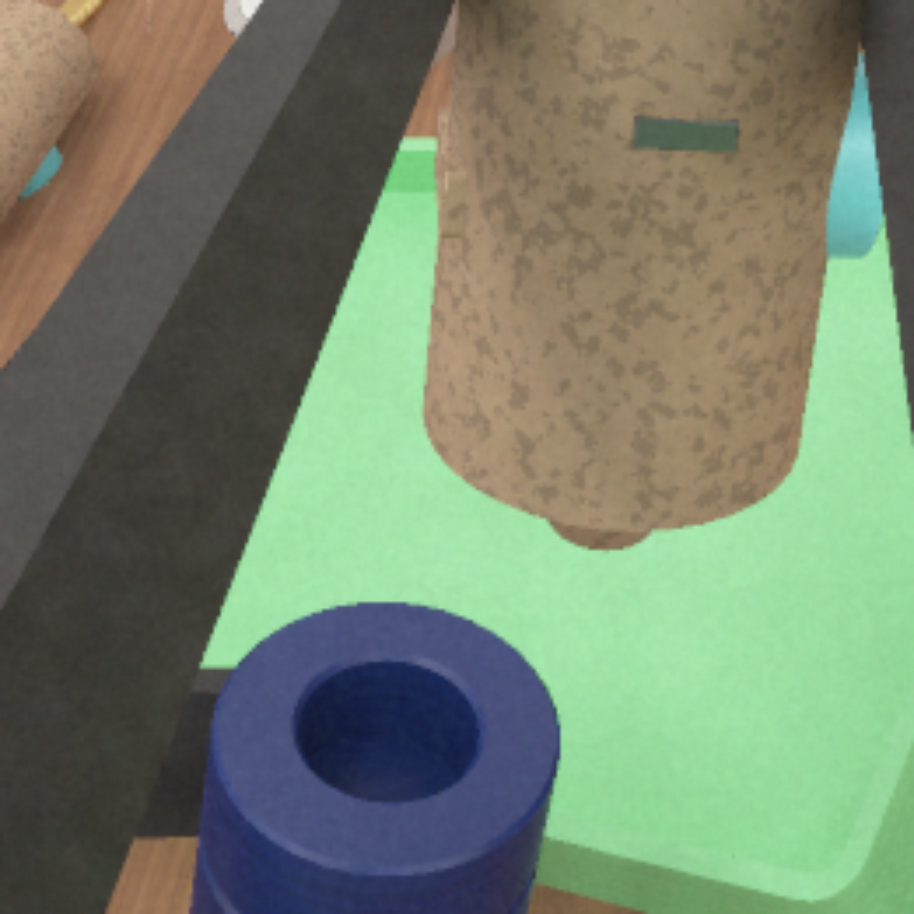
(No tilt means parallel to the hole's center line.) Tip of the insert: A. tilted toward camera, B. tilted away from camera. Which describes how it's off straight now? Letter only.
A

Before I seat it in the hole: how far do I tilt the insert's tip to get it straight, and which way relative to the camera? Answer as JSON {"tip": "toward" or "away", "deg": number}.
{"tip": "away", "deg": 6}

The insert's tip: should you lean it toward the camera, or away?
away

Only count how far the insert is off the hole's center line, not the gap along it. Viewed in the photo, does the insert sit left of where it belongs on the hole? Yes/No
No

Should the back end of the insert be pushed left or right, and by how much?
Right, 4°
